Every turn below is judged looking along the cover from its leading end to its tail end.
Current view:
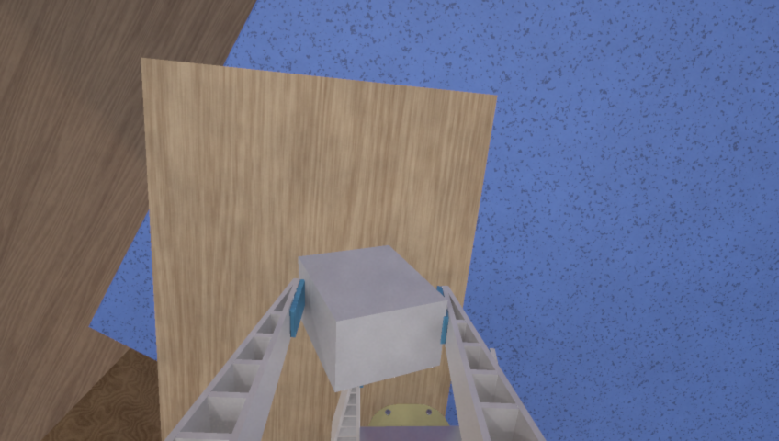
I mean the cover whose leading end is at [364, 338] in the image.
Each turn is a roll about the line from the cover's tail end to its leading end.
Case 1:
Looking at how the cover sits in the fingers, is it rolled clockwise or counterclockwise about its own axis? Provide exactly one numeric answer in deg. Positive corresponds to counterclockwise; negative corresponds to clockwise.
-24
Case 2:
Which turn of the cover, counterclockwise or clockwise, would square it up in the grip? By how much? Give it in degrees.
counterclockwise, 24°
